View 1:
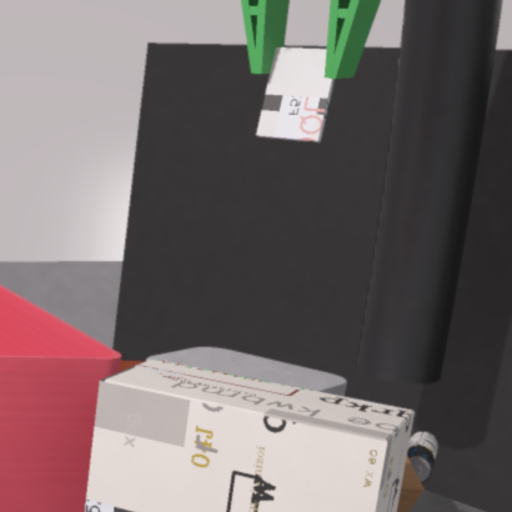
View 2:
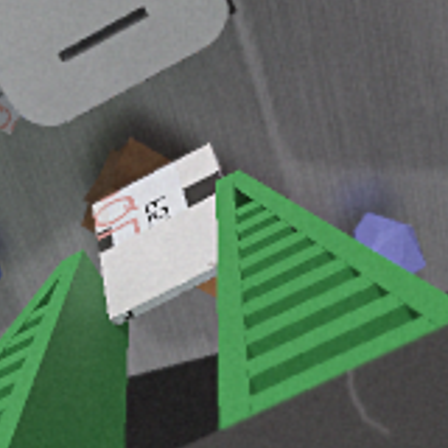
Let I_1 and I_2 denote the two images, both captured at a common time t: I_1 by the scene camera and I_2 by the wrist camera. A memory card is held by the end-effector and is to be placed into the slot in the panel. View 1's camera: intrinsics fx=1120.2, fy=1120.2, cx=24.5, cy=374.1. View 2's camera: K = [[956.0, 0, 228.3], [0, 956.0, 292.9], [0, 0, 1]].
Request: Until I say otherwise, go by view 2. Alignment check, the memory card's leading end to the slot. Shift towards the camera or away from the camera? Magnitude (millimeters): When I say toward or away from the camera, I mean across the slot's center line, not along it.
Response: 3.7 mm towards

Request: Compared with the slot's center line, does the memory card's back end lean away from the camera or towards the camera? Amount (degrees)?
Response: 9.2° away

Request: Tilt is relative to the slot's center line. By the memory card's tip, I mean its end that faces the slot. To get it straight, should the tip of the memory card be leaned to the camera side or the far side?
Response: Lean it 9.2° to the far side.

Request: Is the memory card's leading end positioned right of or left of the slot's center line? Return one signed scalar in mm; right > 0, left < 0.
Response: 9.9

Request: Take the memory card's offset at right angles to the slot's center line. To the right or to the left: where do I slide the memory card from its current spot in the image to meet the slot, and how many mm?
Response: To the left, 9.9 mm
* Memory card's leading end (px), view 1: (287, 138)
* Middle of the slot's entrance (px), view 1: (261, 366)
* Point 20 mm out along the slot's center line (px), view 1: (269, 312)
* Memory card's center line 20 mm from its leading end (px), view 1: (300, 82)
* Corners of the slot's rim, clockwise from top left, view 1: (229, 359), (233, 358), (294, 373), (290, 374)
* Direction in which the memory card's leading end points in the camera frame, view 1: [-0.21, 0.98, 0.08]
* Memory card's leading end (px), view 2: (152, 178)
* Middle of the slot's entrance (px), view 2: (102, 34)
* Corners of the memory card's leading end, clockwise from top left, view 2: (92, 204), (209, 142), (214, 151), (98, 212)
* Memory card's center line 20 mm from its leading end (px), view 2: (168, 243)
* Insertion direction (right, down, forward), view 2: [-0.10, -0.50, 0.86]
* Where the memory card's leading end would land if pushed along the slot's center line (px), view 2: (142, 49)
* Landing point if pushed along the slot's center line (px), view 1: (255, 360)

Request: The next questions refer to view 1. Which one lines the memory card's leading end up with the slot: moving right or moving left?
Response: Right

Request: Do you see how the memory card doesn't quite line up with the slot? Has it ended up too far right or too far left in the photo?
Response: It's ended up too far left.

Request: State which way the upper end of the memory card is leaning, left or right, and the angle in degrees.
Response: Right, 4.4 degrees

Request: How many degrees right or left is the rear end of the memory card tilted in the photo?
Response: 4.4° right.

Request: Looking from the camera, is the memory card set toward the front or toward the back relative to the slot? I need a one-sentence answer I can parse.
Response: It is set toward the back.

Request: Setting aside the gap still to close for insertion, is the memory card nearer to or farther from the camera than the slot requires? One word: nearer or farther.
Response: farther
